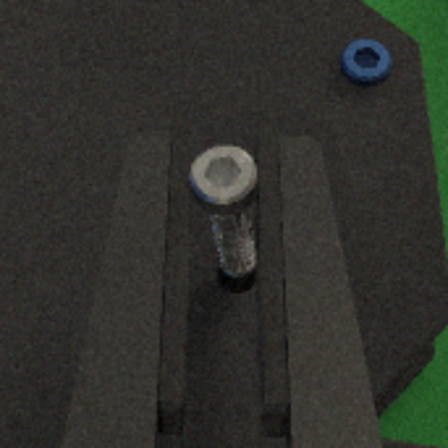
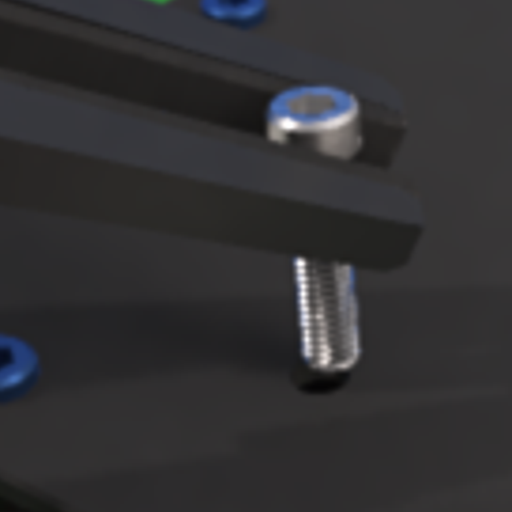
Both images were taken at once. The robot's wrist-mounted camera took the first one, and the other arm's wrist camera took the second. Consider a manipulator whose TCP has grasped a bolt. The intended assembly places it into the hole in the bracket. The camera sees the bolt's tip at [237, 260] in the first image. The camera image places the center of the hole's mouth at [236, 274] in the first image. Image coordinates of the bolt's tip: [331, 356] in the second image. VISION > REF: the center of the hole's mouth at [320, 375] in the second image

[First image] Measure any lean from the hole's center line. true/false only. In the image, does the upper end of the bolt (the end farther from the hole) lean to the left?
true
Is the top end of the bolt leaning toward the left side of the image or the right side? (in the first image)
Left side
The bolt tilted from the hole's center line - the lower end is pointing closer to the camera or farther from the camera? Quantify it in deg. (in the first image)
farther, 1°
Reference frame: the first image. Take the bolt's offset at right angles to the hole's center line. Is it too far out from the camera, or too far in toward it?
Too far out from the camera, 0.9 mm.
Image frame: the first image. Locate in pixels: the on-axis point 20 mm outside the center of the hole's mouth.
[244, 189]
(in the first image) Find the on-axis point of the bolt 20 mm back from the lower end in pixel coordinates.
[223, 174]
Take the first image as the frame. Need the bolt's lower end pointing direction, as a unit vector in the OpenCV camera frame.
[0.10, 0.49, 0.87]
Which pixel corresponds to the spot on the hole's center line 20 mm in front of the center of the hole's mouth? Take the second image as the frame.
[305, 148]
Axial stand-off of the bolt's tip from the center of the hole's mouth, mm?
1.7 mm
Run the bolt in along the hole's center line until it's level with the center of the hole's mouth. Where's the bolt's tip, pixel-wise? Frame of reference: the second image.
[332, 374]
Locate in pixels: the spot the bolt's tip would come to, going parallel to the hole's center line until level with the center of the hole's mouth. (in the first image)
[236, 267]
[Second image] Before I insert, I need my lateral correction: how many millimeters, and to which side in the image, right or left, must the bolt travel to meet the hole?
0.9 mm, left
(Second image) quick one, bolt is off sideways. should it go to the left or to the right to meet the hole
to the left
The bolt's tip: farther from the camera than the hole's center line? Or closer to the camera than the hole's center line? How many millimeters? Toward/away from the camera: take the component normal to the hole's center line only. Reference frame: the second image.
0.0 mm
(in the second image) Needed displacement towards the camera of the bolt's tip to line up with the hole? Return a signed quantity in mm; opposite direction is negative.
0.0
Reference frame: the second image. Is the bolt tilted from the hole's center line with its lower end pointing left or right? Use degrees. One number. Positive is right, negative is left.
1
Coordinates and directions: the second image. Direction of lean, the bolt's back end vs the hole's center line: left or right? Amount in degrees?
left, 1°
